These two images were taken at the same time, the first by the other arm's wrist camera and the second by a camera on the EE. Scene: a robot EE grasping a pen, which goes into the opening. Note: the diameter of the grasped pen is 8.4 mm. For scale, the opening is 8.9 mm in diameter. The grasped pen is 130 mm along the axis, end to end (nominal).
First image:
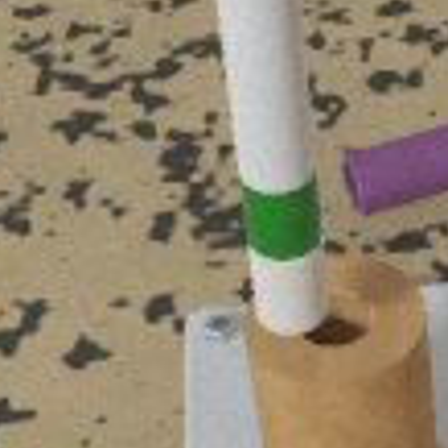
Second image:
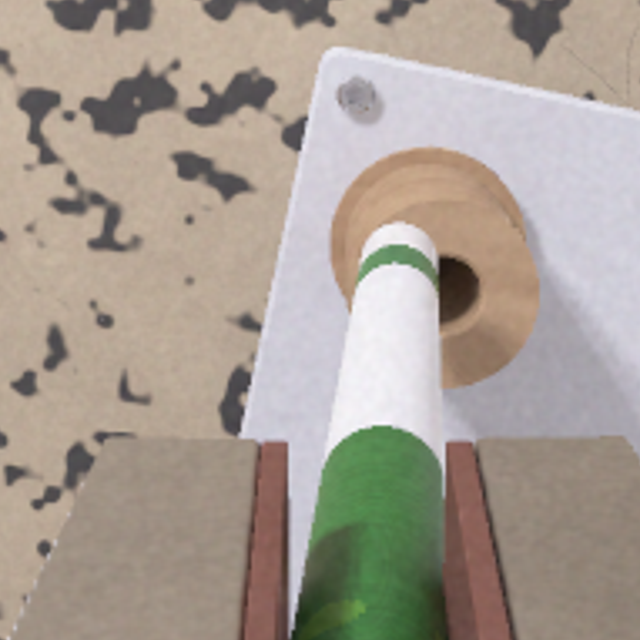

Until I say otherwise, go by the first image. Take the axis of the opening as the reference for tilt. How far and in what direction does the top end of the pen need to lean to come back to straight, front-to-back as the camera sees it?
3° away from the camera
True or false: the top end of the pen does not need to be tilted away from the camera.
False
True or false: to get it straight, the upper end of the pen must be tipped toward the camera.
False
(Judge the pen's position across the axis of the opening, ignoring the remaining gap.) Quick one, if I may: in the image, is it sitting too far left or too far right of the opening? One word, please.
left
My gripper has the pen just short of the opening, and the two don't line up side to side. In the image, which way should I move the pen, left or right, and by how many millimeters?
Right, 4.8 mm
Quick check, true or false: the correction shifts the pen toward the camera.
False
